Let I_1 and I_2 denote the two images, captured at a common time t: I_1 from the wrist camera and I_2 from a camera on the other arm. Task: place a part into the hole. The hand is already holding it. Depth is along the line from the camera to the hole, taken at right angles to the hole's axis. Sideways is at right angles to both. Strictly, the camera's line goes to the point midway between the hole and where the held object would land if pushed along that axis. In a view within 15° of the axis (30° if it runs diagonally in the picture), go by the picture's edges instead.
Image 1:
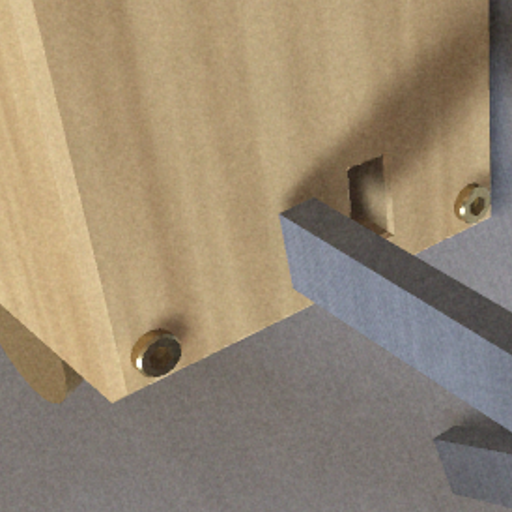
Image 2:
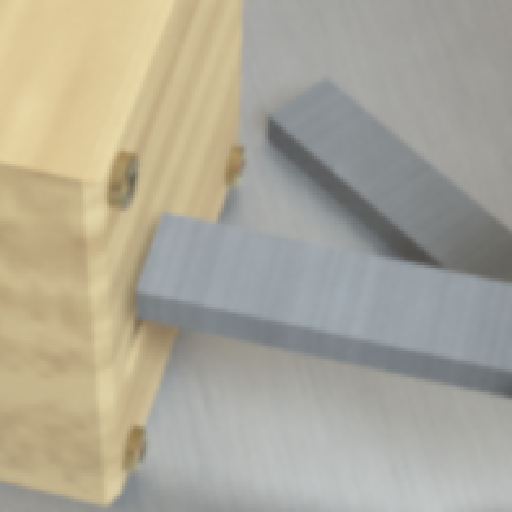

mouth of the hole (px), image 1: (371, 203)
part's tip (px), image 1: (303, 243)
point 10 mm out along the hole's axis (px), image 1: (421, 233)
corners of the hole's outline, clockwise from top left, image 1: (350, 171), (385, 156), (390, 233), (356, 249)
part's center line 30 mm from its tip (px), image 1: (469, 346)
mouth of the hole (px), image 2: (141, 322)
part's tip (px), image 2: (149, 264)
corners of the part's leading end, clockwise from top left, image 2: (162, 211), (163, 239), (137, 318), (135, 291)
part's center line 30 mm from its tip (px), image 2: (419, 321)
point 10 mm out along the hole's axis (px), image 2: (225, 341)
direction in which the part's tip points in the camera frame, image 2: [-0.97, -0.22, 0.12]
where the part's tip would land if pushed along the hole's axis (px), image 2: (138, 262)
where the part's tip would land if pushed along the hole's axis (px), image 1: (296, 239)
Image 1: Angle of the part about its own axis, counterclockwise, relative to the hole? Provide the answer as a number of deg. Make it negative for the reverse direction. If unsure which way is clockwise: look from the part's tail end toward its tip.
3
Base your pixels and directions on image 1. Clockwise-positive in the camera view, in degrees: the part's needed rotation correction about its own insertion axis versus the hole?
3°
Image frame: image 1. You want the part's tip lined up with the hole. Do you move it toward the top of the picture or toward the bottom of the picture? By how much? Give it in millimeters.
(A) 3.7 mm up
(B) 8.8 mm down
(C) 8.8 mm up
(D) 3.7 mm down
C
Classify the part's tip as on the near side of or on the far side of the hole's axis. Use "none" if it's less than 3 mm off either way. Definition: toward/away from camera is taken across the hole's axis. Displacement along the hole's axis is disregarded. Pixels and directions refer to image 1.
near side
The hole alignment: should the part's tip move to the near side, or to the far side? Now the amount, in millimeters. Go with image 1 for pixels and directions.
far side, 7.6 mm
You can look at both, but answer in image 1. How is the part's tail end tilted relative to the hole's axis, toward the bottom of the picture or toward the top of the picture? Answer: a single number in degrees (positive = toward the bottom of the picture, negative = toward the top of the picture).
-1
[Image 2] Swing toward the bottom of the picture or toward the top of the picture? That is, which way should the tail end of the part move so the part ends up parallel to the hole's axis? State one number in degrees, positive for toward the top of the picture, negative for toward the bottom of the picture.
-1
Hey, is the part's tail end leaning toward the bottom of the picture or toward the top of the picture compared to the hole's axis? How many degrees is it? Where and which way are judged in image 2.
up, 1°
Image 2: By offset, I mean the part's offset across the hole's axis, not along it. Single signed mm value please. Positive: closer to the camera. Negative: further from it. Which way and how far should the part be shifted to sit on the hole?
-9.7
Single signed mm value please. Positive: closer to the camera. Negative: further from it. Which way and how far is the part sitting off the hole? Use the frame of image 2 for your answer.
9.7
